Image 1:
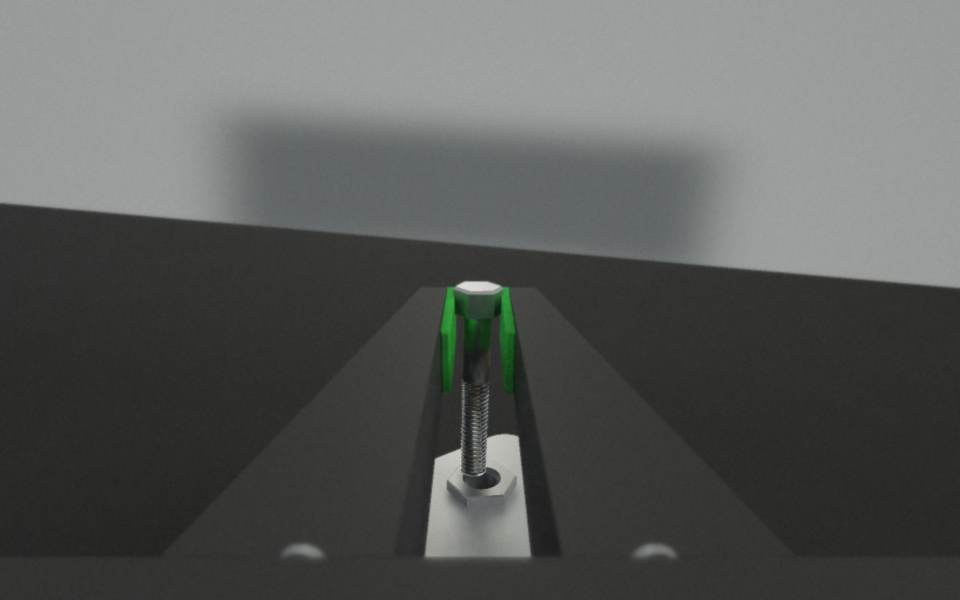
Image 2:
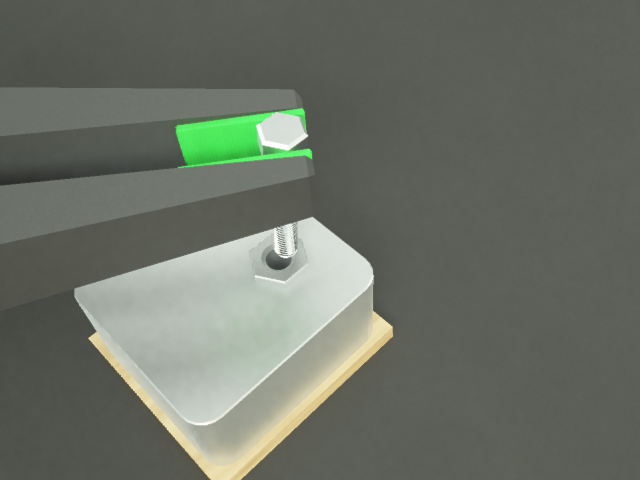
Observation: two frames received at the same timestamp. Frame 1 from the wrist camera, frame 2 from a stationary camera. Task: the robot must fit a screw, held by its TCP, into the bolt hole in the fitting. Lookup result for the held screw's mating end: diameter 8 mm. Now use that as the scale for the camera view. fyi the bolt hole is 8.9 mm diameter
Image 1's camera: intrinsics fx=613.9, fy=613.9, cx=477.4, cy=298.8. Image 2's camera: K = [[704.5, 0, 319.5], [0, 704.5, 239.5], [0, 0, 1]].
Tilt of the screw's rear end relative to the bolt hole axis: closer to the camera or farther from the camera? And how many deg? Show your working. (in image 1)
Leading end at (473, 470)
50 mm back along its center line: (477, 311)
If it were straight, that would be at (472, 315)
The difference has a component of 4.5 px farther from the camera
At about 1.21 px/mm, that's 4.5 / 1.21 = 3.7 mm
Its rear end leans asin(3.7 / 50) = 4° that way, so its leading end points closer to the camera
Final answer: Farther, 4 deg

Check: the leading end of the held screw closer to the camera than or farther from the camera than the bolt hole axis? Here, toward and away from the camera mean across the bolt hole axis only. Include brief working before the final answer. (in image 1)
Image 1: leading end at (473, 470), bolt hole at (481, 477)
Image 2: leading end at (285, 248), bolt hole at (278, 256)
Let g be the gap along the axis, d the offset away from image 1's camera, and s the offset to the right in image 1
s ≈ -2.6 mm
In image 1 it looks 2.0 mm out along the axis: 0.82 g + 0.57 d = 2.0
In image 2 it looks 3.0 mm across the axis (right is positive): 1.0 d - 0.05 s = 3.0
Solving: g = 0.4 mm, d = 2.9 mm
Final answer: Farther

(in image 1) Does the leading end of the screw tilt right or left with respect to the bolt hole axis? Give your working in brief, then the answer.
Leading end at (473, 470)
50 mm back along its center line: (477, 311)
If it were straight, that would be at (472, 315)
The difference has a component of 5.0 px right
At about 3.57 px/mm, that's 5.0 / 3.57 = 1.4 mm
Its rear end leans asin(1.4 / 50) = 2° that way, so its leading end points left
Final answer: Left

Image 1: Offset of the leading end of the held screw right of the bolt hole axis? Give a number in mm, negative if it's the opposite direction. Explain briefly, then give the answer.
Leading end at (473, 470), bolt hole at (481, 477)
Gap along the axis ≈ 0.4 mm
Pushed straight in, it lands at (473, 471)
Its miss has a component of 8.6 px left
Scale that way ≈ 3.32 px/mm
Offset = 8.6 / 3.32 = 2.6 mm
Final answer: -2.6

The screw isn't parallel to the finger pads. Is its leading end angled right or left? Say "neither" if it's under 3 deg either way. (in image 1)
neither
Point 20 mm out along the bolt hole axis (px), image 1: (482, 418)
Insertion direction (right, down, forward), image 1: [0.00, 0.95, 0.32]
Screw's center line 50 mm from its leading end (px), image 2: (282, 147)
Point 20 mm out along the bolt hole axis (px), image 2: (271, 220)
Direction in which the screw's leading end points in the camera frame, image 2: [-0.02, 0.57, 0.82]
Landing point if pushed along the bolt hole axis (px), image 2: (286, 249)

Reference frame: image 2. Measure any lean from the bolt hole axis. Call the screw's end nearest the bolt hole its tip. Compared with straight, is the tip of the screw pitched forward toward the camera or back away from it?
The tip is pitched back away from the camera.

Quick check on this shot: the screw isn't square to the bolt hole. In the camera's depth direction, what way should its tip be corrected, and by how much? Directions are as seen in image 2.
Toward the camera, 2°
